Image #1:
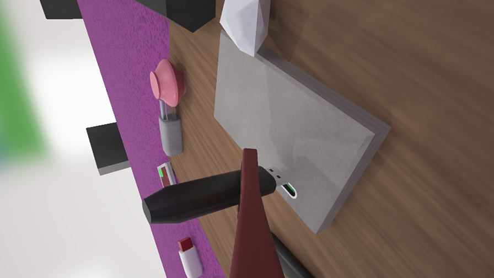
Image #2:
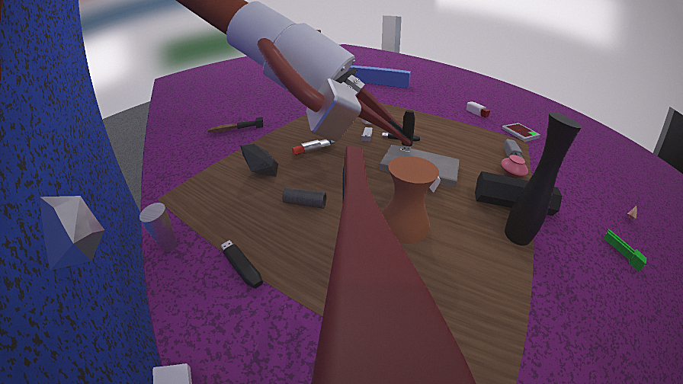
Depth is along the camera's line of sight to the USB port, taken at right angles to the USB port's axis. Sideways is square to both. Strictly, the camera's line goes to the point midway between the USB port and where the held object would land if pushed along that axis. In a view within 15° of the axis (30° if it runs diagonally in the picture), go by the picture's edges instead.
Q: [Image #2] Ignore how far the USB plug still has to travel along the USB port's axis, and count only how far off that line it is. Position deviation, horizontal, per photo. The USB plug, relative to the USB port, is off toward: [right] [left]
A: Right
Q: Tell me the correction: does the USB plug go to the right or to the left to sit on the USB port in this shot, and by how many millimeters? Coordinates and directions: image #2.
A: To the left, 1.1 millimeters
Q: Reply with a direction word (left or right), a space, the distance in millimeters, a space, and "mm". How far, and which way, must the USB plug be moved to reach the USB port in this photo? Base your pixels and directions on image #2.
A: left 1.1 mm
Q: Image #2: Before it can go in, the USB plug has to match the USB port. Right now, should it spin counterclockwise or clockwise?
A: clockwise
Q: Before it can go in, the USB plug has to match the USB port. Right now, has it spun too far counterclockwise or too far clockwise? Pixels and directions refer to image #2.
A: counterclockwise
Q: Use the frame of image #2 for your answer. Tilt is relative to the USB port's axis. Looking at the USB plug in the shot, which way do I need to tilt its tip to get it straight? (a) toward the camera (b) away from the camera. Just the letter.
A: a
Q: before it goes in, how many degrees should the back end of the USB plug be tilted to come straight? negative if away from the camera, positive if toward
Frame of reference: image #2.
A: -10°
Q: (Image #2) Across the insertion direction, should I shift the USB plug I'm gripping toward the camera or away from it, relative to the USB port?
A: I should shift it away from the camera.
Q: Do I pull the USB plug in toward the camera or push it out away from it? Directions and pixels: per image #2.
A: Push it out away from the camera, 5.6 mm.
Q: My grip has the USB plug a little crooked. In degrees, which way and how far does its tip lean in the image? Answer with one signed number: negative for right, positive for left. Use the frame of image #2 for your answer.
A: -2°
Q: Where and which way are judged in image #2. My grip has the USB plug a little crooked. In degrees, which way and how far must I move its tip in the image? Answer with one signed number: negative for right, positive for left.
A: 2°
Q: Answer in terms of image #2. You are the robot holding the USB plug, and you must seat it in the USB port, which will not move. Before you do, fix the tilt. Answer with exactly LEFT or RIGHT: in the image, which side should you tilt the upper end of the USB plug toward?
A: RIGHT
